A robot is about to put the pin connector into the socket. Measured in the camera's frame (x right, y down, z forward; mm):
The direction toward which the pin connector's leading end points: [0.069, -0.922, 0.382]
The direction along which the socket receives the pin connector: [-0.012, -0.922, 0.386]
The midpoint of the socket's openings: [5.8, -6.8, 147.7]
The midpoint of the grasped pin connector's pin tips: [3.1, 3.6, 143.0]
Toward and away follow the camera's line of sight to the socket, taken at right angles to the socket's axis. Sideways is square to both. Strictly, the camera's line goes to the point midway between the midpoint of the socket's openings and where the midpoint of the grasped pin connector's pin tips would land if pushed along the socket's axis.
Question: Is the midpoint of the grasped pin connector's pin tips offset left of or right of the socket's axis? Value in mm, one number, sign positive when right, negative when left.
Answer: -2.9

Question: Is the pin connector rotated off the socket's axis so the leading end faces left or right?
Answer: Right

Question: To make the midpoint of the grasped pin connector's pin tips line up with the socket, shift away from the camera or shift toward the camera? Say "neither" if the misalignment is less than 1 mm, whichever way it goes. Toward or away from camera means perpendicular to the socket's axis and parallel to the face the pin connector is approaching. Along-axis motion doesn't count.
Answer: neither
